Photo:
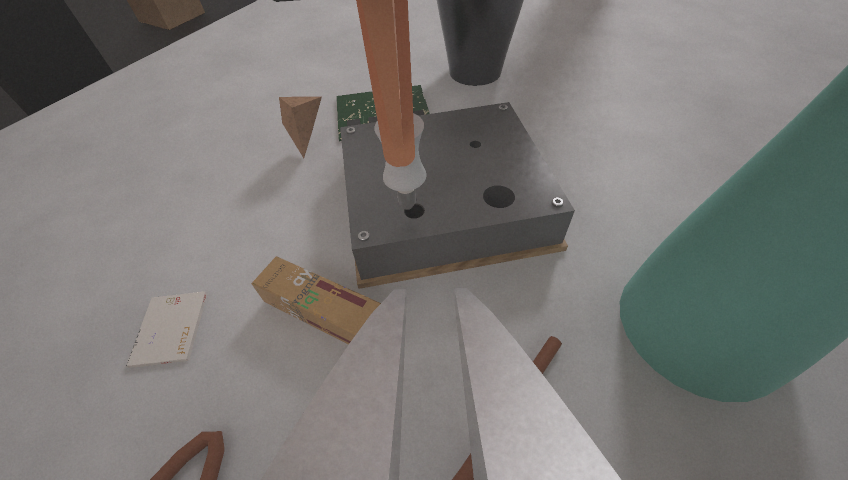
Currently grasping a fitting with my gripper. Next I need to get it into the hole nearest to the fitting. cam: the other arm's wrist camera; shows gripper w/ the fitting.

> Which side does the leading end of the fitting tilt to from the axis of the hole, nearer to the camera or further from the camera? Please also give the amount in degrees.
2° further

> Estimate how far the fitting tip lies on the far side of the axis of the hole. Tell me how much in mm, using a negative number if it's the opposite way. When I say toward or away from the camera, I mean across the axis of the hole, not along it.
-2.5
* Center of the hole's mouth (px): (414, 210)
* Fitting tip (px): (407, 206)
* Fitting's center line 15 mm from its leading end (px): (405, 180)
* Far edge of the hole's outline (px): (413, 204)
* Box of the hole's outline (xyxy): [404, 204, 423, 217]
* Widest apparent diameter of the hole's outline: 19 px
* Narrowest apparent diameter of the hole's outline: 14 px
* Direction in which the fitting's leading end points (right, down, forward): [0.05, 0.60, 0.80]
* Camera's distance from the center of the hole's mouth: 16.9 cm
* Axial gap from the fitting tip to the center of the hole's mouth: 5.9 mm
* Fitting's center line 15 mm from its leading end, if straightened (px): (405, 179)
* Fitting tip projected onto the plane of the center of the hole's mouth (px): (408, 215)
